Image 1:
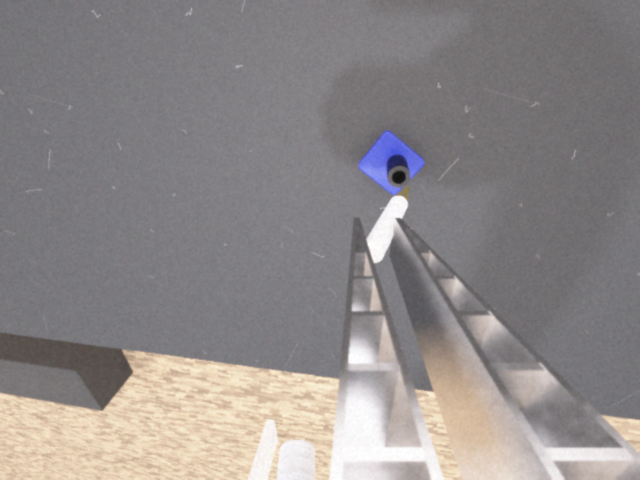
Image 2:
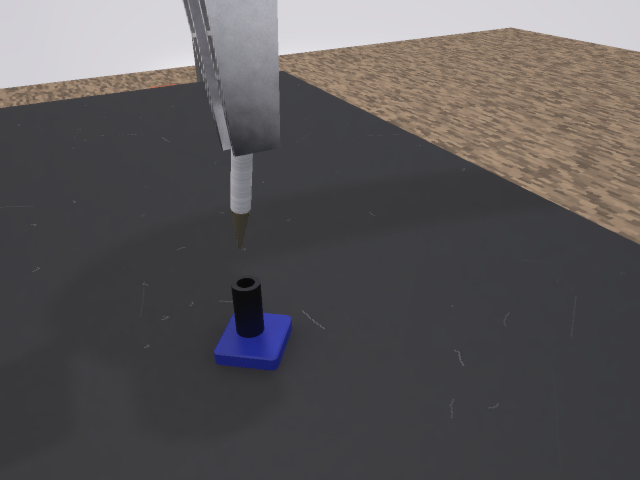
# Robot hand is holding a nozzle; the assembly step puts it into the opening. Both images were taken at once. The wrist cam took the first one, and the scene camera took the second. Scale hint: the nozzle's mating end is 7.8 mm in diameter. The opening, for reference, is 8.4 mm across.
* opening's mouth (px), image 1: [398, 177]
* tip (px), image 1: [407, 187]
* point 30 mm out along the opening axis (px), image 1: [402, 196]
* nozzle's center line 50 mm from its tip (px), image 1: [385, 228]
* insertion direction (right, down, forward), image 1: [0.17, -0.50, 0.85]
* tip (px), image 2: [239, 247]
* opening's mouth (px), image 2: [245, 282]
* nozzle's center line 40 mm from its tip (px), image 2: [241, 175]
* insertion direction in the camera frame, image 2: [0.02, 0.87, 0.49]
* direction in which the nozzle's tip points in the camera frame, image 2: [-0.11, 0.74, 0.67]
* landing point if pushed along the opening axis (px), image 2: [243, 278]
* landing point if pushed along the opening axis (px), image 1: [405, 177]
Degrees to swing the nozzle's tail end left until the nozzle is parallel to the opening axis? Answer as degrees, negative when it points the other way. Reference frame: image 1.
-14
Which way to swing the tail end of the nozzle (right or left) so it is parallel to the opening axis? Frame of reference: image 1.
right
